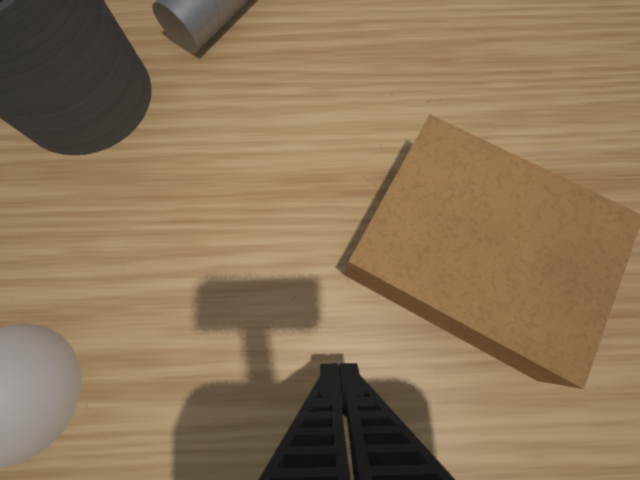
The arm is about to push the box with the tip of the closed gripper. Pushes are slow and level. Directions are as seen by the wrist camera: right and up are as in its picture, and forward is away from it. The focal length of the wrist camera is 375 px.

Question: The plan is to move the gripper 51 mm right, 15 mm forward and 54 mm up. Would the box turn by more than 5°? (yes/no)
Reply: yes

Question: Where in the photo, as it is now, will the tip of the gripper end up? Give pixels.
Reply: (438, 251)

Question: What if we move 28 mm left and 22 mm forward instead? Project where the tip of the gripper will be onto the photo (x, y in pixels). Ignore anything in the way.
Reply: (283, 354)

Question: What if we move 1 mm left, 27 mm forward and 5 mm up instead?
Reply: (334, 342)
